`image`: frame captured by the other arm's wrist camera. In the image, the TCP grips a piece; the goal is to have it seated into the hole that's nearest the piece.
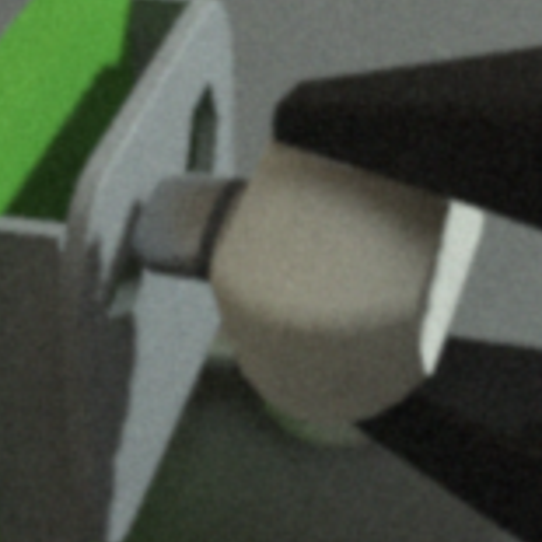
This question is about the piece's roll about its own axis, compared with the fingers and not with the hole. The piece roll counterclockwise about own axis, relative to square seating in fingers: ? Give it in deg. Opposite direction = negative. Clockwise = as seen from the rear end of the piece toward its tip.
+20
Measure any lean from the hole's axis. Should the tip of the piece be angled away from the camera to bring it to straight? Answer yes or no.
no
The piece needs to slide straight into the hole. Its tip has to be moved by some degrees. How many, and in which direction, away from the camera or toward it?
9 degrees, toward the camera.
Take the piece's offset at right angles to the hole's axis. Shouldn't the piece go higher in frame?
No
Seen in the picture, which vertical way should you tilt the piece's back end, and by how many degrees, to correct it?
Up, 2°
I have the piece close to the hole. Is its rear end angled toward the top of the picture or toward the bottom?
Bottom
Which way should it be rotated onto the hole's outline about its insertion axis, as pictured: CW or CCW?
CW
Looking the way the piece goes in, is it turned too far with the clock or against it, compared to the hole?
Against it
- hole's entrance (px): (125, 292)
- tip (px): (151, 219)
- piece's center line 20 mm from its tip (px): (292, 240)
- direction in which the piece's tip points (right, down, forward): [-0.95, -0.15, 0.26]
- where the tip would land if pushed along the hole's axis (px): (133, 217)
